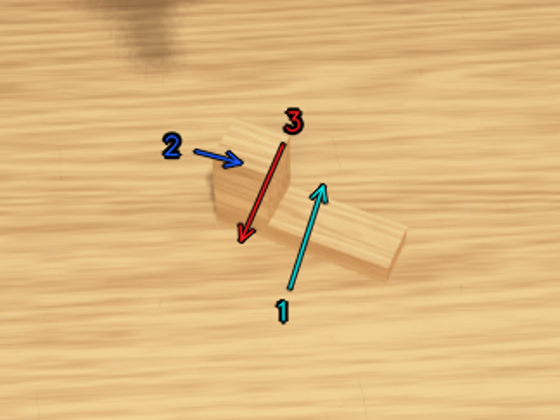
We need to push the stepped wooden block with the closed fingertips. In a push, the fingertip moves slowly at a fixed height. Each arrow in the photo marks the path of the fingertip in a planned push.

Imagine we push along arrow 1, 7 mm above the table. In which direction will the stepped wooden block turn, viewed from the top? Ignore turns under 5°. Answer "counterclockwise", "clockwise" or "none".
counterclockwise
